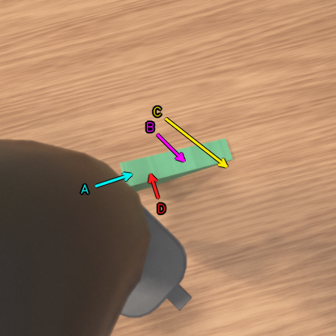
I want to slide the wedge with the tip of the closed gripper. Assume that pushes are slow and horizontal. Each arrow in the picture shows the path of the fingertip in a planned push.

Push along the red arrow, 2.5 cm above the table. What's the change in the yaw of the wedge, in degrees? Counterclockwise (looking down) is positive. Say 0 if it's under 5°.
-14
